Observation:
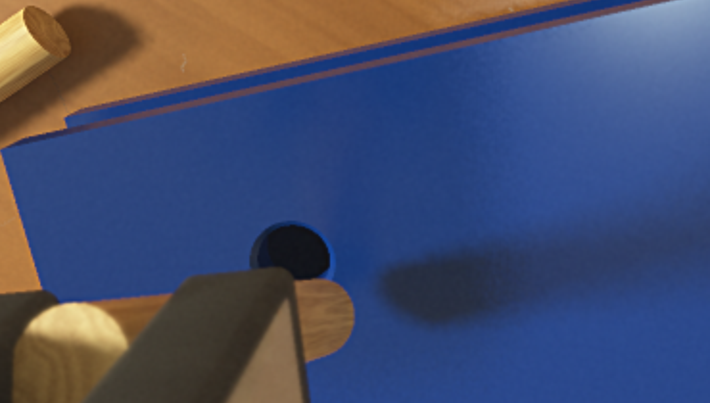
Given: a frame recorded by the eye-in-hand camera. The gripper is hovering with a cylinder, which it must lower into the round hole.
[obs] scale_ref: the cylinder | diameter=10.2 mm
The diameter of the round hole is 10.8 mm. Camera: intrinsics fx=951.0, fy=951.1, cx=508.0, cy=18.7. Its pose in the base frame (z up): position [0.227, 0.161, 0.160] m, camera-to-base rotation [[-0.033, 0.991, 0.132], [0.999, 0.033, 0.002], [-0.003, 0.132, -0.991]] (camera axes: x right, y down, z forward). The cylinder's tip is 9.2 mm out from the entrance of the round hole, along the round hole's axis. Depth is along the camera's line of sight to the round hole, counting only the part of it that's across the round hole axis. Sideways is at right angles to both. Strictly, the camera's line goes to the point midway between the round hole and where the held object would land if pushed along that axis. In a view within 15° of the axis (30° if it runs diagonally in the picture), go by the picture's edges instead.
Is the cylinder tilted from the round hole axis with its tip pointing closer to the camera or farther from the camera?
Farther

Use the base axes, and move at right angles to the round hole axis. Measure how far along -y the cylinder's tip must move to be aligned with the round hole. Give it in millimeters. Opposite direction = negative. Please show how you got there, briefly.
Move right ≈ -6.9 mm, along [0.43, 0.90, 0.00]
Move farther from the camera ≈ -1.1 mm, along [0.90, -0.43, 0.00]
y: -6.9 × 0.9 + -1.1 × -0.43 = -5.7 mm
Answer: +5.7

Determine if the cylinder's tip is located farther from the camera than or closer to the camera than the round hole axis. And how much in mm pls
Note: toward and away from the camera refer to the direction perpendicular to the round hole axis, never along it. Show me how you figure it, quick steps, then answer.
Tip at (318, 317), round hole at (292, 262)
Gap along the axis ≈ 9.2 mm
Pushed straight in, it lands at (331, 289)
Its miss has a component of 7.4 px farther from the camera
Scale that way ≈ 6.5 px/mm
Offset = 7.4 / 6.5 = 1.1 mm
Answer: Farther, 1.1 mm

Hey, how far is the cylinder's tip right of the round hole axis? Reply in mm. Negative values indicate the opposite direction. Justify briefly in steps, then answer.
Tip at (318, 317), round hole at (292, 262)
Gap along the axis ≈ 9.2 mm
Pushed straight in, it lands at (331, 289)
Its miss has a component of 46.9 px right
Scale that way ≈ 6.83 px/mm
Offset = 46.9 / 6.83 = 6.9 mm
Answer: +6.9

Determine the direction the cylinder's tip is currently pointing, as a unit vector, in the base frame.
[0.35, 0.15, -0.92]

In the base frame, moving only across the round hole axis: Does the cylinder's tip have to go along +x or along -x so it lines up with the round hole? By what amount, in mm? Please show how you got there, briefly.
Move right ≈ -6.9 mm, along [0.43, 0.90, 0.00]
Move farther from the camera ≈ -1.1 mm, along [0.90, -0.43, 0.00]
x: -6.9 × 0.43 + -1.1 × 0.9 = -4.0 mm
Answer: -x, 4.0 mm

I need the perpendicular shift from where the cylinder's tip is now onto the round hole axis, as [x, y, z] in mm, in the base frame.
[-4.0, -5.7, 0.0]

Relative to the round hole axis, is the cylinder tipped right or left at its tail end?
Left

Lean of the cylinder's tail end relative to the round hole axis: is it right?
No
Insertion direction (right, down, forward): [0.00, -0.13, 0.99]
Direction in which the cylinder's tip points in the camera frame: [0.14, 0.23, 0.96]
